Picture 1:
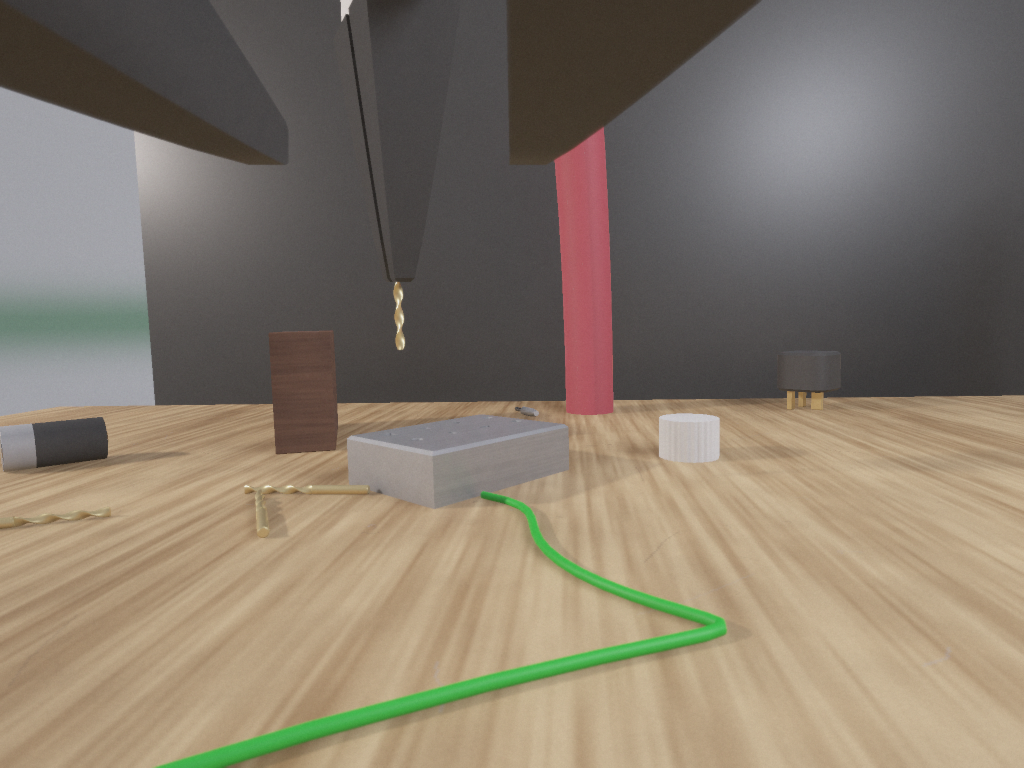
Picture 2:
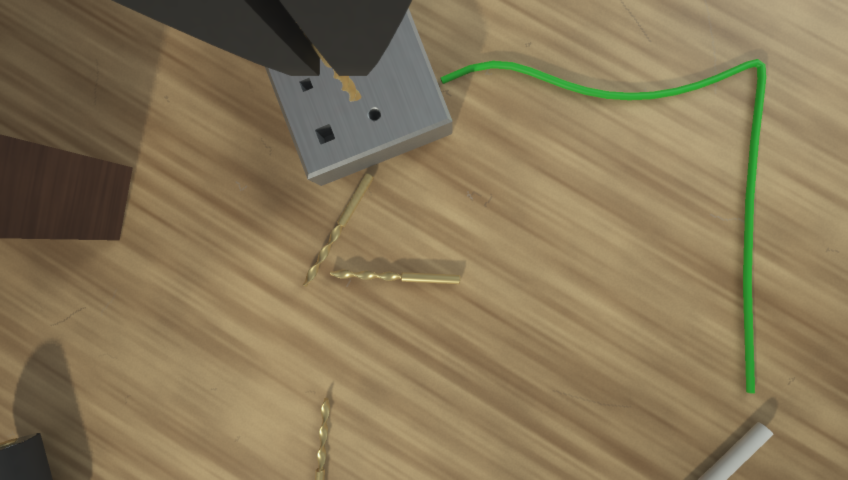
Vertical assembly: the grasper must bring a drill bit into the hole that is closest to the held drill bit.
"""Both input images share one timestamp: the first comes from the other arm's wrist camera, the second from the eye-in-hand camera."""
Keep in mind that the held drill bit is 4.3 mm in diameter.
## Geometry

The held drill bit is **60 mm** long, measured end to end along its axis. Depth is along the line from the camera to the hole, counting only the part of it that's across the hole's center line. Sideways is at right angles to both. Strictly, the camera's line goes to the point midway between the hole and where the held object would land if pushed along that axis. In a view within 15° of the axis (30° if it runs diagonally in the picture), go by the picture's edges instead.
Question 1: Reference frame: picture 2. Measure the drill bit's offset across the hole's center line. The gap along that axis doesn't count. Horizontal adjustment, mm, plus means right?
3 mm
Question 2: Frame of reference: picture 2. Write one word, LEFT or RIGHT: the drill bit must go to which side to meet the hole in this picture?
RIGHT
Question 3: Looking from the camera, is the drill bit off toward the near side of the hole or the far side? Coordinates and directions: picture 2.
Near side
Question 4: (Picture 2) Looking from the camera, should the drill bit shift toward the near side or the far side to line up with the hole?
Far side
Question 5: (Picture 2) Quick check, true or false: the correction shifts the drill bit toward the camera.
False
